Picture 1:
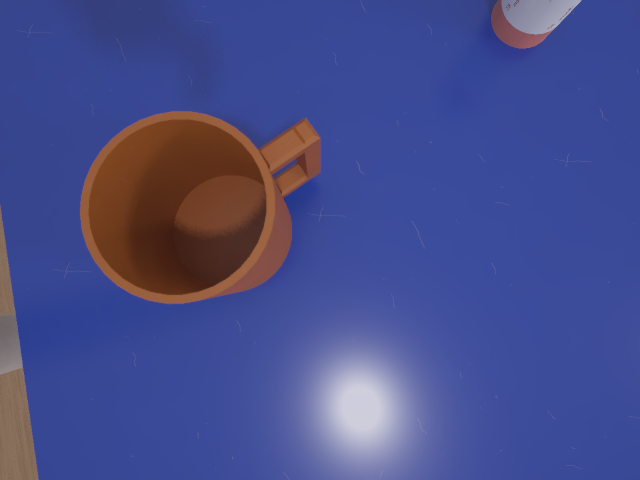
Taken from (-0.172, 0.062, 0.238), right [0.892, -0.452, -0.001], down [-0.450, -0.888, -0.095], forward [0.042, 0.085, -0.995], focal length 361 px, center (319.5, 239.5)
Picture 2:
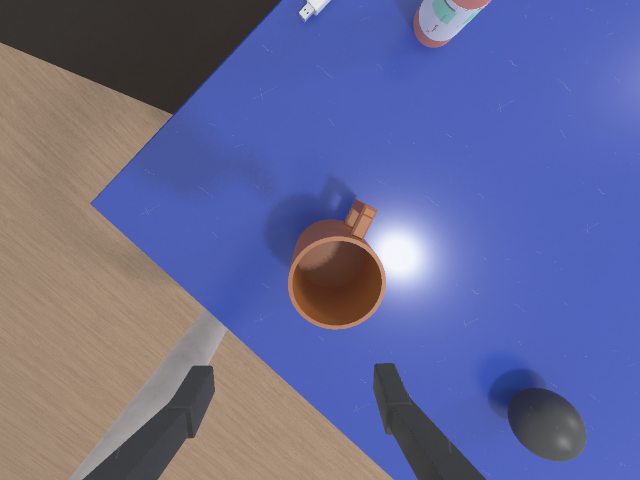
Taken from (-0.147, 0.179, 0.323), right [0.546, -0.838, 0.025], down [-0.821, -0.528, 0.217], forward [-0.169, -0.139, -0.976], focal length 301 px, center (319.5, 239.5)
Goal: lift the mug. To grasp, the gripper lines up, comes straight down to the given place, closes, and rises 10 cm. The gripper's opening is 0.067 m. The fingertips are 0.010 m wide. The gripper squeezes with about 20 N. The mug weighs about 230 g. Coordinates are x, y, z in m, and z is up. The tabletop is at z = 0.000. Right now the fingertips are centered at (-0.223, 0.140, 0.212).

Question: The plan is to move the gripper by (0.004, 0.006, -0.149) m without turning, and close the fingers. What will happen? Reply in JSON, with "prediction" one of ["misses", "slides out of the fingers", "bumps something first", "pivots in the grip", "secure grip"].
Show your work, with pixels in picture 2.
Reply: Open fingertips: (263, 262) and (337, 261)
Their height above the table: 0.063 m
Way in: clear.
The fingers overlap it by 0.028 m from their tips.
Width at the pads: 0.007 m
Once gripped, the pads press on it about 5° from head-on.
Weight: about 230 g
Center of mass: (335, 260), 0.040 m horizontally from the middle of where it's gripped
The pads can hold that.
Answer: {"prediction": "secure grip"}

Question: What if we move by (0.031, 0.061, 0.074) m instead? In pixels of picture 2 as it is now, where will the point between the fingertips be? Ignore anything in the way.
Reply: (9, 358)

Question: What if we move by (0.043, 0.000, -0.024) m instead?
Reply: (345, 277)
